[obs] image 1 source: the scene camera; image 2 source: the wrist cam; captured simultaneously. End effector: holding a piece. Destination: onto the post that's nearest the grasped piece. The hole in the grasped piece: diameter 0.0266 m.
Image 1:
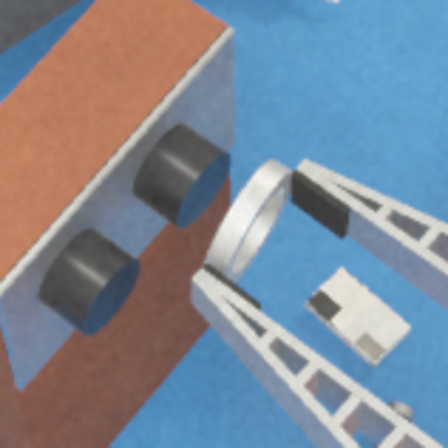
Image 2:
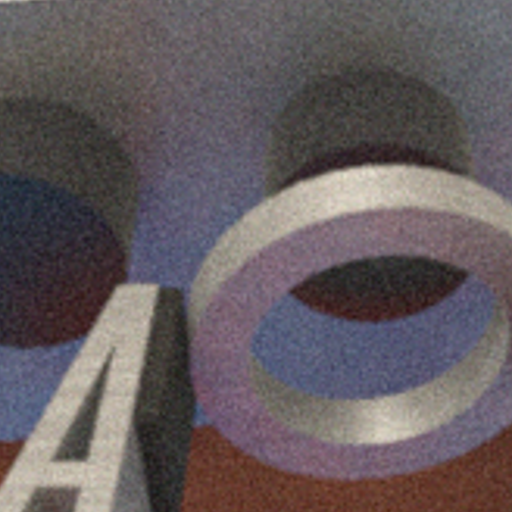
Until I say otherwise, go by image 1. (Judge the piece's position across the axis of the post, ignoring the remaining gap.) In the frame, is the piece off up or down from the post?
down

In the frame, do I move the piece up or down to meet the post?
up

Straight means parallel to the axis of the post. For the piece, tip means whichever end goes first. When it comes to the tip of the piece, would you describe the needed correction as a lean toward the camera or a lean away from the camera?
Away

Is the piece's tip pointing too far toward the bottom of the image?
Yes

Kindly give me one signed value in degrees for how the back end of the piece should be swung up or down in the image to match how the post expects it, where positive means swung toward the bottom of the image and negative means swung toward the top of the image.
+4°
